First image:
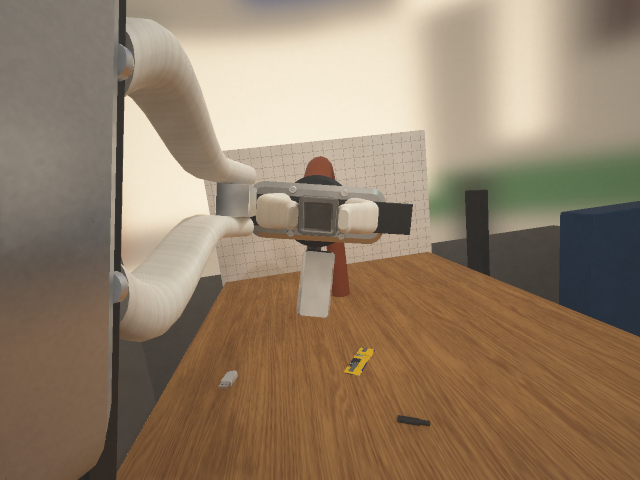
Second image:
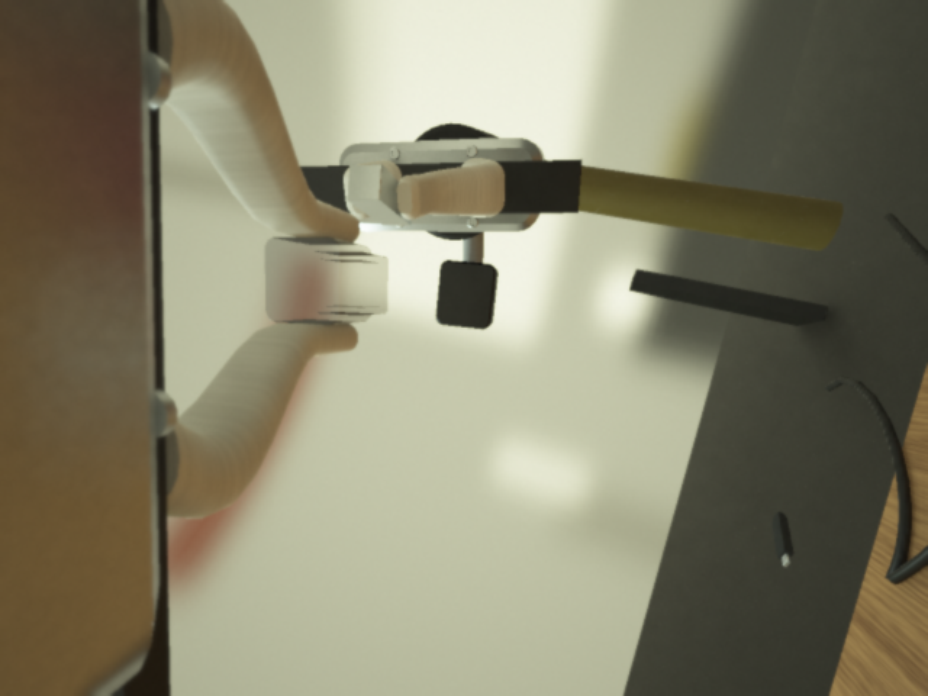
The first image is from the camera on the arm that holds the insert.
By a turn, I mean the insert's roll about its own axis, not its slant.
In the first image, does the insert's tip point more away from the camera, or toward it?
away
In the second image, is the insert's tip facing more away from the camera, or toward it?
toward
